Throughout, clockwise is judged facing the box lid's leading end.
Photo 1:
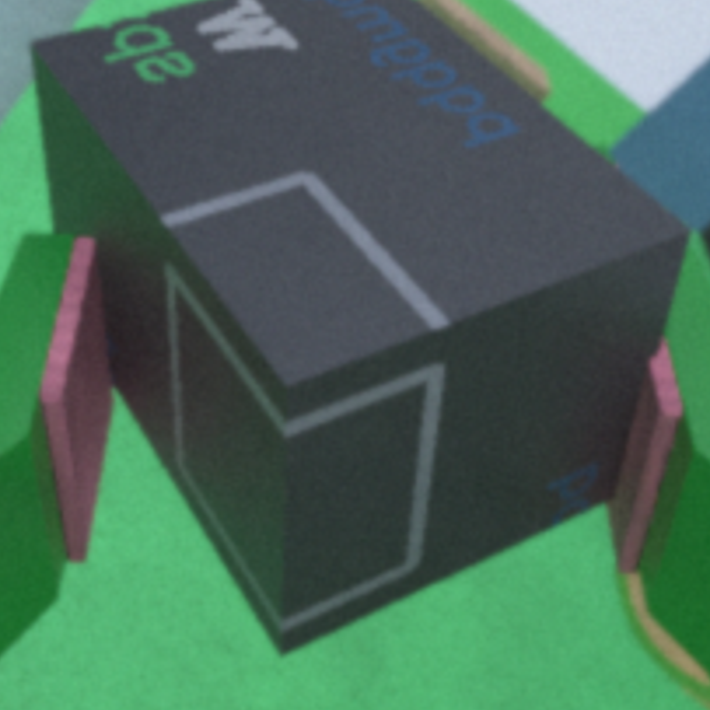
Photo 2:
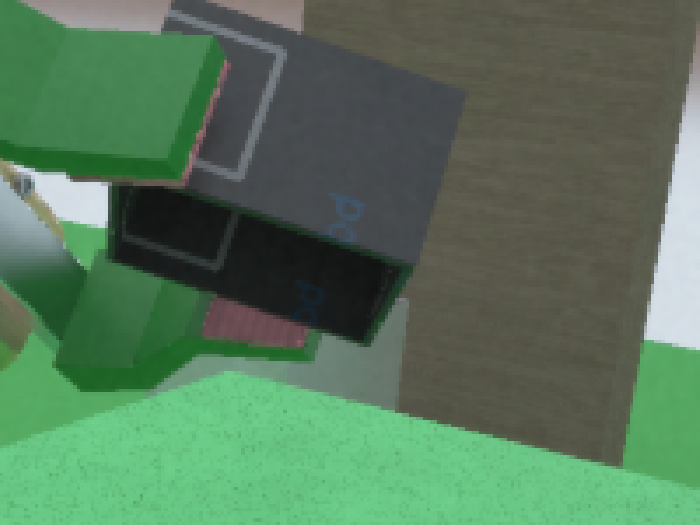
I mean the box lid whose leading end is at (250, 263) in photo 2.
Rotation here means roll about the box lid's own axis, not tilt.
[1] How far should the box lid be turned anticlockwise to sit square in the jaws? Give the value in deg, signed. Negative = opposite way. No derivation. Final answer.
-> 30
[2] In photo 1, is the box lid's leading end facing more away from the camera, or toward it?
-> Away
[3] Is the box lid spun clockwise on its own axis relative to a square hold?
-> Yes
